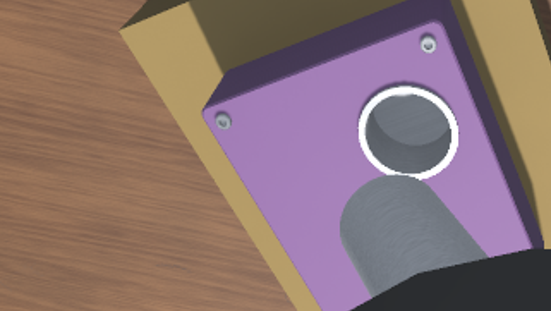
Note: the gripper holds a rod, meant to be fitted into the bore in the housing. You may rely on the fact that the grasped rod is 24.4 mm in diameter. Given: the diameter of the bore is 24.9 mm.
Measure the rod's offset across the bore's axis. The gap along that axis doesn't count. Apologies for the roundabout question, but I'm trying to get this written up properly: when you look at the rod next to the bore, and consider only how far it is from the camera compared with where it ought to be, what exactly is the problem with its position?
It's too close to the camera

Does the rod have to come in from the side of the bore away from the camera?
No

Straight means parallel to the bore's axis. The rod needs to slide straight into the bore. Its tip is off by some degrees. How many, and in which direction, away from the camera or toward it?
9.7 degrees, away from the camera.

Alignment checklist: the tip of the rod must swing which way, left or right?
right

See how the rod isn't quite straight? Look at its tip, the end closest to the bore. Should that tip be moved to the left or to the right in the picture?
Right
